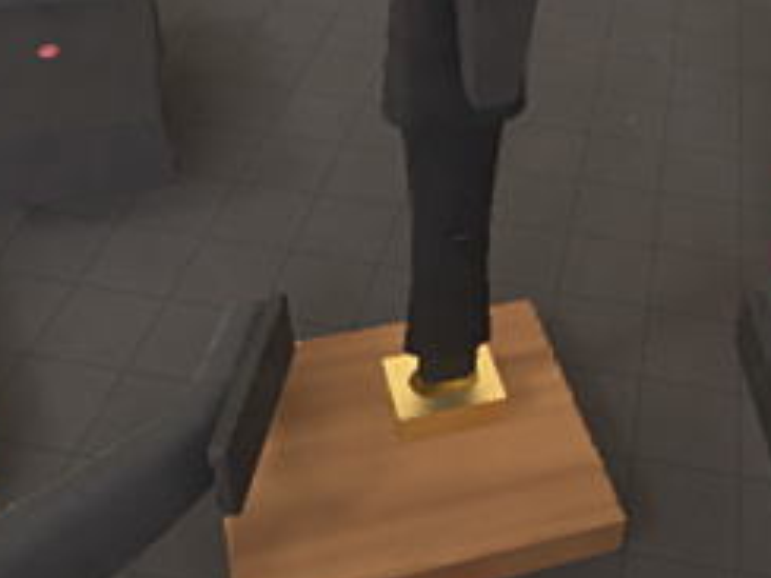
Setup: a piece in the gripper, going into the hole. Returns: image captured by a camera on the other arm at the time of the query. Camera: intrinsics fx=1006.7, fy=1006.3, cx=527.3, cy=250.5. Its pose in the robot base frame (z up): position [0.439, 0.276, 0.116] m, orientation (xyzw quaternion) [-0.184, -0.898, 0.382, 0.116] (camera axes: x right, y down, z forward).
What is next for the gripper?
It's lined up and straight, so push it straight in.
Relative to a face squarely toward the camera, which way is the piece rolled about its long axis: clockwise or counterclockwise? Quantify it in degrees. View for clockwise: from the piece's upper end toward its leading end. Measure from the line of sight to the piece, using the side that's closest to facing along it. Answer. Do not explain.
Counterclockwise, 16°
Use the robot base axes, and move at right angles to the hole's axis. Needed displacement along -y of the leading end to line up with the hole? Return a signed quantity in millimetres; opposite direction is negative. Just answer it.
0
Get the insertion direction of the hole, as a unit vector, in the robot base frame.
[0.00, 0.00, -1.00]
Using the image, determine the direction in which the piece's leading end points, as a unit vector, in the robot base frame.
[0.00, 0.00, -1.00]
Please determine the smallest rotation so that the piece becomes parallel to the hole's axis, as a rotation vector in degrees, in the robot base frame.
[0, 0, 0]
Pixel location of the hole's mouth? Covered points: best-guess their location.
(443, 378)
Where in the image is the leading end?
(447, 370)
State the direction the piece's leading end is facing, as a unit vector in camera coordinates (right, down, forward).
[-0.07, 0.73, 0.68]
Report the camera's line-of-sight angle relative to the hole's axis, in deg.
40°
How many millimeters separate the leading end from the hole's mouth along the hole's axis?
1 mm
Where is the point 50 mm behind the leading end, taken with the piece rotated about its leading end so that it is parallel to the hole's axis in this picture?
(453, 34)
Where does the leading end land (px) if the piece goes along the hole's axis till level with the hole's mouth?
(447, 377)
